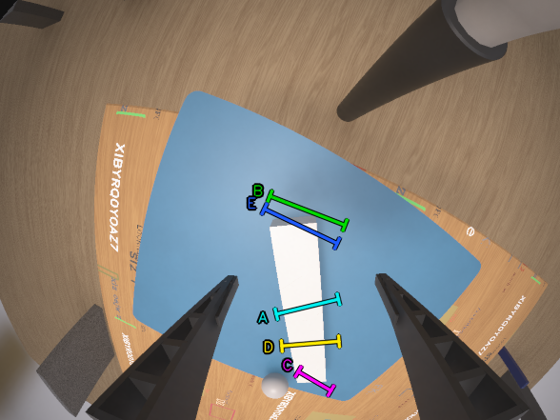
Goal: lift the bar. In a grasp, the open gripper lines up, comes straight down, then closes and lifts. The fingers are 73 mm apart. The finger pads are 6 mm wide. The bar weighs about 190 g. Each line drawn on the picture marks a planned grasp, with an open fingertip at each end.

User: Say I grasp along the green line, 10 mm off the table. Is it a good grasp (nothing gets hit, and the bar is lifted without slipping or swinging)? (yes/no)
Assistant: no
